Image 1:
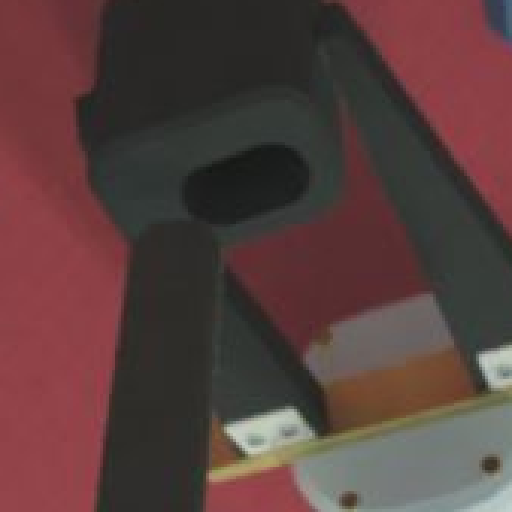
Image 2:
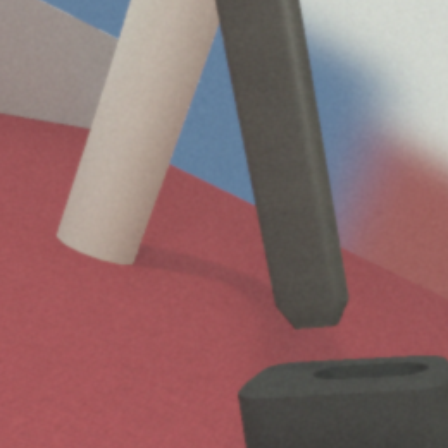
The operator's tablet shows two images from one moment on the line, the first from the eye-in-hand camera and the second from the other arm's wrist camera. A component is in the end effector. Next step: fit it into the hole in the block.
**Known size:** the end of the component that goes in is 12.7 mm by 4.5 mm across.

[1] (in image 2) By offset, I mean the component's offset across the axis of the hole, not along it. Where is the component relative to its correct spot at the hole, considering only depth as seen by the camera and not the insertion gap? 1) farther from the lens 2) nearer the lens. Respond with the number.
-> 1
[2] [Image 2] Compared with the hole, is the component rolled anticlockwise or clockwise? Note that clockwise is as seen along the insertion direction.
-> Clockwise
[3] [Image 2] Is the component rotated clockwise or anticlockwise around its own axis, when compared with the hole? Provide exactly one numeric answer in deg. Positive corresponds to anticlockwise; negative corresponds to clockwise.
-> -16
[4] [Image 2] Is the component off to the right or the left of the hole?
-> It's off to the left.
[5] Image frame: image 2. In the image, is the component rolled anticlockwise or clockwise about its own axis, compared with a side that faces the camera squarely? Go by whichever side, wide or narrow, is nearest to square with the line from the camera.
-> Clockwise
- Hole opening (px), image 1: (245, 186)
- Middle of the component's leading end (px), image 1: (179, 228)
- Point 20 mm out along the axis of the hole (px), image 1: (247, 289)
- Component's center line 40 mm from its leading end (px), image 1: (154, 469)
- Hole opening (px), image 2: (371, 370)
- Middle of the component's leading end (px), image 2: (316, 326)
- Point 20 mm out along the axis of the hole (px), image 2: (359, 245)
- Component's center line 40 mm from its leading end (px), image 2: (267, 58)
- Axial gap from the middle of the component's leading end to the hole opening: 7 mm
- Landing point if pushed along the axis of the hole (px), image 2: (321, 370)
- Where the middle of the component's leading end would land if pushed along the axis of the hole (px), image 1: (180, 192)
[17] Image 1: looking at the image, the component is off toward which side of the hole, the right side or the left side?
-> the left side
